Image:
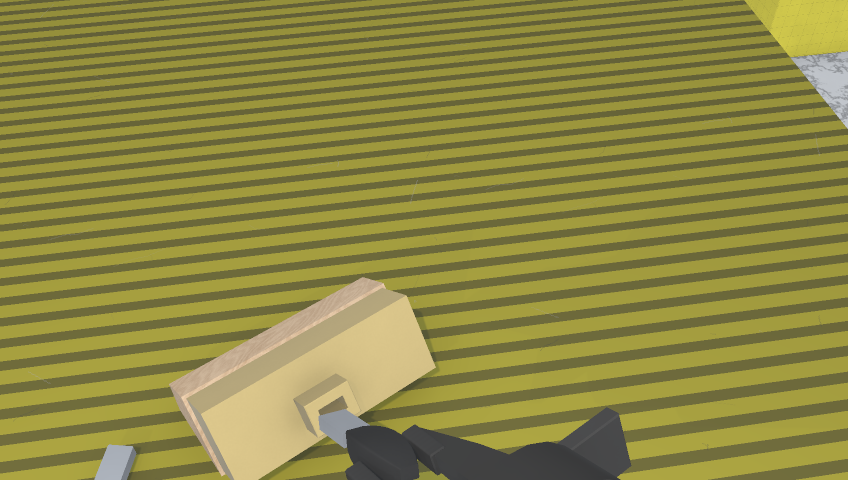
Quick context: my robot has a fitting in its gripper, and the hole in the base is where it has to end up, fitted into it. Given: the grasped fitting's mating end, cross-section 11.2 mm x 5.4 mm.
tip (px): (332, 418)
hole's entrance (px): (333, 409)
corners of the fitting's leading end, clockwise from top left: (318, 415), (344, 409), (345, 422), (319, 428)
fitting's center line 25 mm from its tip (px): (359, 438)
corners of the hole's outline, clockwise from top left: (318, 410), (342, 395), (348, 407), (324, 422)
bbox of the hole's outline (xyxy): [318, 395, 348, 422]
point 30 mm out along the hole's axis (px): (364, 429)
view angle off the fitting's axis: 28°
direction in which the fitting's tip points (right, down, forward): [-0.48, -0.08, 0.87]
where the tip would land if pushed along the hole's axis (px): (314, 406)
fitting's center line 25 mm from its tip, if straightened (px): (359, 438)

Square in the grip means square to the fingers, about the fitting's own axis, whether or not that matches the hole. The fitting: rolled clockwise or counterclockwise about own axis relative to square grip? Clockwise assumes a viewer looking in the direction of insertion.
clockwise

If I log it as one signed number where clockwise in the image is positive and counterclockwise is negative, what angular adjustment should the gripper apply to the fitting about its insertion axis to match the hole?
-18°

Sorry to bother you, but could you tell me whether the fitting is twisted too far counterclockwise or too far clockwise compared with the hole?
Clockwise

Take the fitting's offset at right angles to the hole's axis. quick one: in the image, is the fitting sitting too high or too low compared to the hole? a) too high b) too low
a

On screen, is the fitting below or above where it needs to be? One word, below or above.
above

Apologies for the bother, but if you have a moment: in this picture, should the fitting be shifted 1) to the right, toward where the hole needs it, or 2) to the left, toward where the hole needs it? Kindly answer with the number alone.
1
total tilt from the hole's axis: 0°
